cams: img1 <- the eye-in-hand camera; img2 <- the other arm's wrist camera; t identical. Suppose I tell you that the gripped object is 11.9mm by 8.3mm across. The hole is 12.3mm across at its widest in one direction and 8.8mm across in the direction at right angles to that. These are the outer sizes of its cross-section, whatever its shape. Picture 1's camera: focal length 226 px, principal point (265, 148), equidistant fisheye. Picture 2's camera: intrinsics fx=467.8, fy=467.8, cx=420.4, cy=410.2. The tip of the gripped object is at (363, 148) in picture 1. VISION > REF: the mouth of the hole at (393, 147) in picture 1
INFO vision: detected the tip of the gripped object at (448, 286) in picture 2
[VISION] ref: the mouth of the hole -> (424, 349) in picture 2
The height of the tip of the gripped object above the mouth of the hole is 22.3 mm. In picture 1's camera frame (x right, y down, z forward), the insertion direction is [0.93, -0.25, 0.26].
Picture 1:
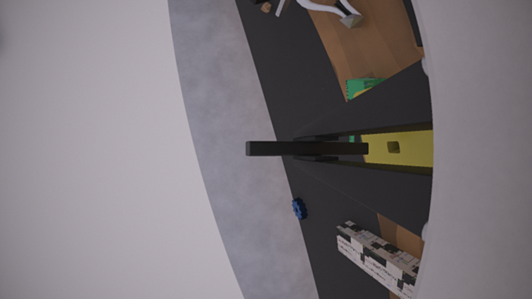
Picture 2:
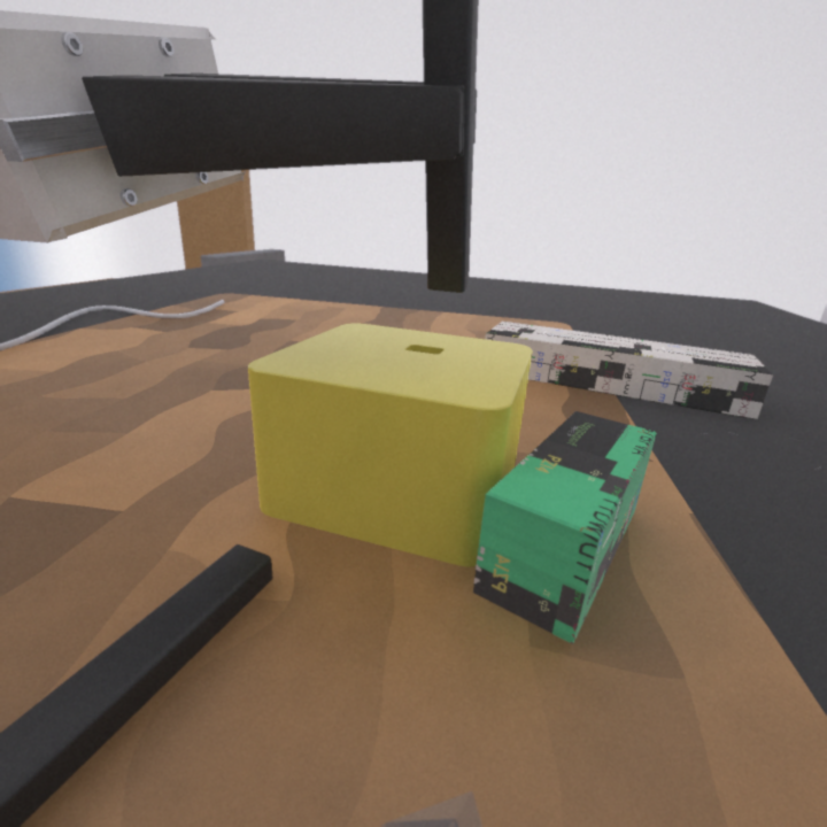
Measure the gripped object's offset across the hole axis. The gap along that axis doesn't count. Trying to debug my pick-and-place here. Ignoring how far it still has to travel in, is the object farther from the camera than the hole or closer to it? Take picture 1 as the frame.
Farther

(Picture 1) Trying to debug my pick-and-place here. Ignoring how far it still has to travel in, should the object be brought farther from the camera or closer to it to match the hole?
Closer

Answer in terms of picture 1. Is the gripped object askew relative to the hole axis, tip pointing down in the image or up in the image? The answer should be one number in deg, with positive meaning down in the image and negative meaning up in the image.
14

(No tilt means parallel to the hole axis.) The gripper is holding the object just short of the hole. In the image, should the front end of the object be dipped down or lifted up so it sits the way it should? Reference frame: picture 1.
up

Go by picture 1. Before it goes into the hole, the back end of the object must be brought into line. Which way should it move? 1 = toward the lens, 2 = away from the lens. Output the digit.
2
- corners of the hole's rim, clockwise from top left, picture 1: (386, 141), (398, 141), (400, 153), (388, 153)
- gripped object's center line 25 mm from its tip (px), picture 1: (334, 148)
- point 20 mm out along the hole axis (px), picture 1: (374, 154)
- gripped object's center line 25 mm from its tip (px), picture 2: (449, 201)
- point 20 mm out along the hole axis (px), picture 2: (428, 290)
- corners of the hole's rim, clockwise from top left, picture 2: (403, 349), (411, 344), (445, 348), (438, 354)
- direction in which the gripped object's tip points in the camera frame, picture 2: [0.03, 0.81, 0.59]
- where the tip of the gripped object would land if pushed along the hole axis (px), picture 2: (442, 355)
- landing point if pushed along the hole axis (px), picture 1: (384, 140)

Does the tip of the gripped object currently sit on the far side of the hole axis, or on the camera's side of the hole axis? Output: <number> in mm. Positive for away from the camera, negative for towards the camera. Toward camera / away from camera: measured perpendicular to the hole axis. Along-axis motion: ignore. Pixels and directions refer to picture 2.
-6.8

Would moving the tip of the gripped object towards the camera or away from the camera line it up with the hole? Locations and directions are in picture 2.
away
